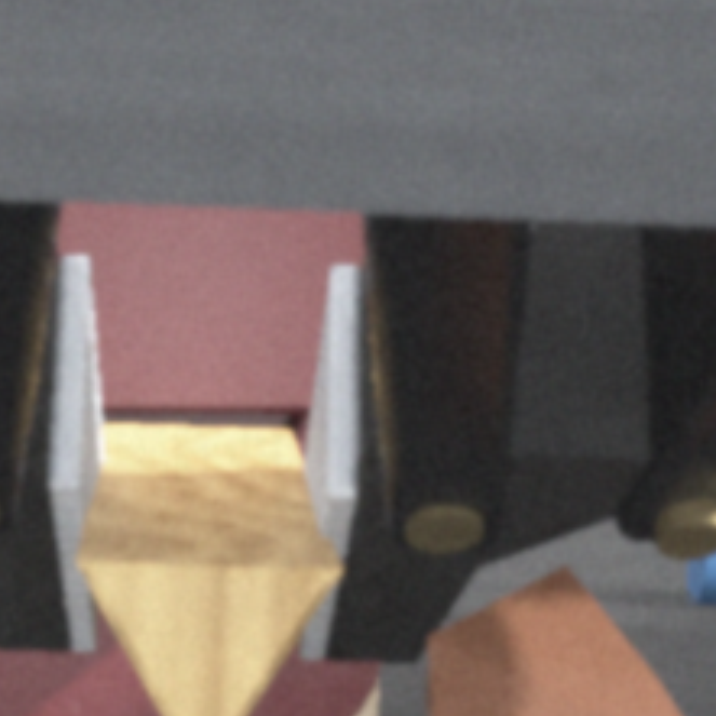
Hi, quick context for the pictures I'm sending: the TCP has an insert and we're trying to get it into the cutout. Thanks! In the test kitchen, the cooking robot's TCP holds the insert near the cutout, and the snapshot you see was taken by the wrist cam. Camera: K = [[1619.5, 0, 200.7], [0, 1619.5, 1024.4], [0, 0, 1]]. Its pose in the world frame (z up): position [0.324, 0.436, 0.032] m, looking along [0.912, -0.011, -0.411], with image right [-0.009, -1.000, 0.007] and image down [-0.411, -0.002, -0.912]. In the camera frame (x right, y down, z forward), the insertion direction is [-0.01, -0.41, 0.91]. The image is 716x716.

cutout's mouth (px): (193, 481)

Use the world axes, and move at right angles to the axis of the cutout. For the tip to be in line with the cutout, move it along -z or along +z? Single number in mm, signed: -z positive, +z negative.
+0.1
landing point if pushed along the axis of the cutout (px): (195, 480)

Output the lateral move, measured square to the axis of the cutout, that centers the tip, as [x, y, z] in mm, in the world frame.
[0.0, 0.1, -0.1]

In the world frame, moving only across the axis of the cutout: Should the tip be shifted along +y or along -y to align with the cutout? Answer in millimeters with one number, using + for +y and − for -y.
+0.1

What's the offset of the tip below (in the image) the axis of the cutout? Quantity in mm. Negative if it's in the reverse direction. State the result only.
-0.1
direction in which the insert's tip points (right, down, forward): [-0.02, -0.49, 0.87]

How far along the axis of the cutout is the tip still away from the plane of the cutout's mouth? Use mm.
Can't tell exactly from nearly end-on: roughly 0 to 11 mm. A look from the side would help.

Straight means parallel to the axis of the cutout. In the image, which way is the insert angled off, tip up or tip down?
Tip up
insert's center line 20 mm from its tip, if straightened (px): (196, 508)

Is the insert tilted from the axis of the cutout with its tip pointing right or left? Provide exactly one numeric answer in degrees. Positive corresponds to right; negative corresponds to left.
-1

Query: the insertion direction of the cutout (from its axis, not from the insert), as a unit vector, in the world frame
[1.00, 0.00, 0.00]

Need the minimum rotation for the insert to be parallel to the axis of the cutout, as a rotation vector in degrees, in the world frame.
[0, 5, -1]
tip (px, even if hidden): (195, 481)
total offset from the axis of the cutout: 0.2 mm
